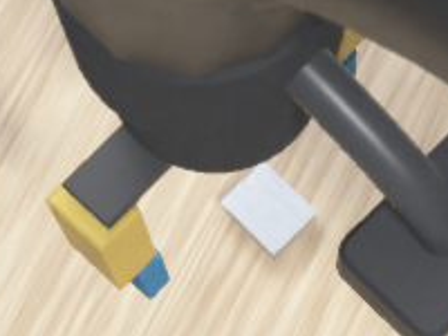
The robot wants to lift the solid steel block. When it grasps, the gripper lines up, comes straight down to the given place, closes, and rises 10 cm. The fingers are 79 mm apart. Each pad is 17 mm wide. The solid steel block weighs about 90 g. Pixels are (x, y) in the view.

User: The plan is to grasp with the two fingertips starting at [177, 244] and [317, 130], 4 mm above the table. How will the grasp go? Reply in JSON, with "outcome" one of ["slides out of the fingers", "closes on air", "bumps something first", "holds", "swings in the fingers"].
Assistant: {"outcome": "holds"}
